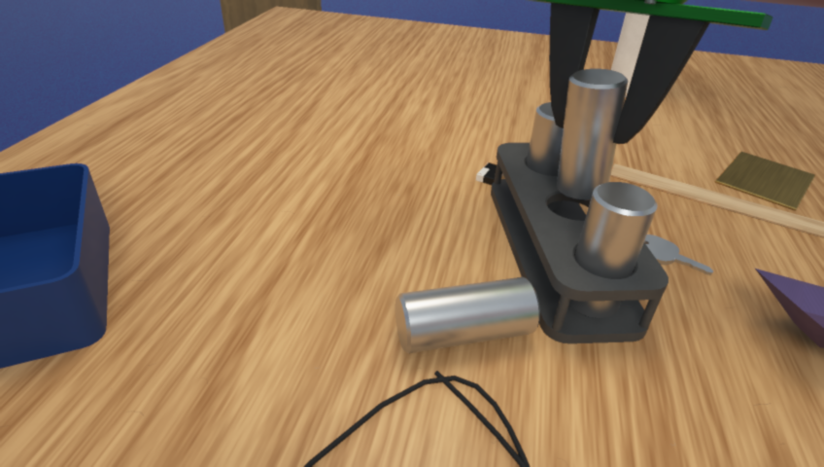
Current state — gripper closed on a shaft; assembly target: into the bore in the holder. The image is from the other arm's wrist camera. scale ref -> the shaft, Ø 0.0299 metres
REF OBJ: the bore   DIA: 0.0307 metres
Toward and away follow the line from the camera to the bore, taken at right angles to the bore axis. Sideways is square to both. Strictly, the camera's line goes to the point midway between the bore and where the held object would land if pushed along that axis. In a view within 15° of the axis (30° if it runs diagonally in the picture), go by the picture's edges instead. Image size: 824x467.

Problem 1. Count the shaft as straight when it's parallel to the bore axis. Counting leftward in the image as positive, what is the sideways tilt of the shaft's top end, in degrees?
5.6°

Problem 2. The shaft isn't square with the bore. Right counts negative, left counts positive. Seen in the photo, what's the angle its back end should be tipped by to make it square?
-5.6°

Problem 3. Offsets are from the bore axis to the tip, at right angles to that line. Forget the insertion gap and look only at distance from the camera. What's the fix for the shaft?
Move it toward the camera.

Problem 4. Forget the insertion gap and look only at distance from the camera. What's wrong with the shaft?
Too far from the camera.

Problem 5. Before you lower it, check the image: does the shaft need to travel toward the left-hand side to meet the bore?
Yes
